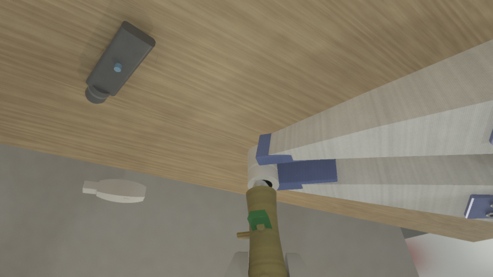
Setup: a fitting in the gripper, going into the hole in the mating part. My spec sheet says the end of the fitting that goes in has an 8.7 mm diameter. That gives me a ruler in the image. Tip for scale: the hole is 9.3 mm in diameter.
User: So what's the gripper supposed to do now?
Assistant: Swing the fitting's tail end 3° to the near side, pivoting on its tip. Move the fitting 2 mm right and 2 mm to the far side. Then slide it straight in.
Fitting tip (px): (260, 183)
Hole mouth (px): (263, 185)
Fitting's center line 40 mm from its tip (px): (266, 264)
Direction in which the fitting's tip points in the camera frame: [-0.01, -0.72, 0.69]

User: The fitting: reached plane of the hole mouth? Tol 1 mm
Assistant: Yes
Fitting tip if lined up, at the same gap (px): (263, 186)
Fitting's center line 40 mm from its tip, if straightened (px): (263, 262)
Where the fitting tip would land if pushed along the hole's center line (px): (260, 182)
